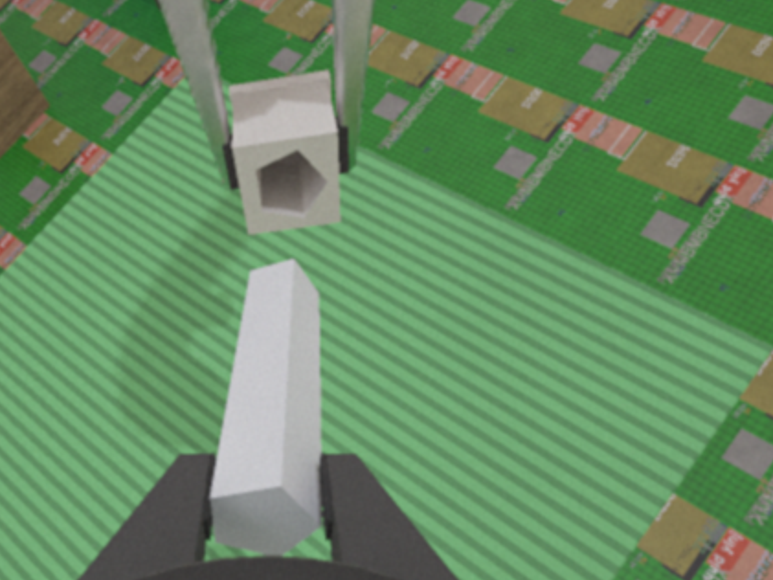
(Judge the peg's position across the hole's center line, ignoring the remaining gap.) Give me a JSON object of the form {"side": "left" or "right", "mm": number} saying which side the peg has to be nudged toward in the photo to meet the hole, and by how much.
{"side": "right", "mm": 6.3}

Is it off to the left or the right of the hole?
left

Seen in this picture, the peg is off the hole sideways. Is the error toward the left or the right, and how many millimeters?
Toward the left, 6.3 mm

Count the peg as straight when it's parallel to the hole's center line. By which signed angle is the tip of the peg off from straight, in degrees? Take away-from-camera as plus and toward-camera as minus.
+11°

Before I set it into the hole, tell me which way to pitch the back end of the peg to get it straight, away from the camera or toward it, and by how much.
Away from the camera by 11°

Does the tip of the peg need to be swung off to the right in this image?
No.

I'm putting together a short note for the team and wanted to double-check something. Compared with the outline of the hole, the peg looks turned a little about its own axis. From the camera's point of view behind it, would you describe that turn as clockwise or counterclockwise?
Clockwise

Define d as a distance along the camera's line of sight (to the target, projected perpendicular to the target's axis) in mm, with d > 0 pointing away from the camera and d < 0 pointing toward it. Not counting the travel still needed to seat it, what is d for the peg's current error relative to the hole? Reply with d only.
7.9

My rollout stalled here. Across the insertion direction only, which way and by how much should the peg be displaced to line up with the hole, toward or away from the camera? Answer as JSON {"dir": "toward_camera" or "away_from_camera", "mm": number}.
{"dir": "toward_camera", "mm": 7.9}
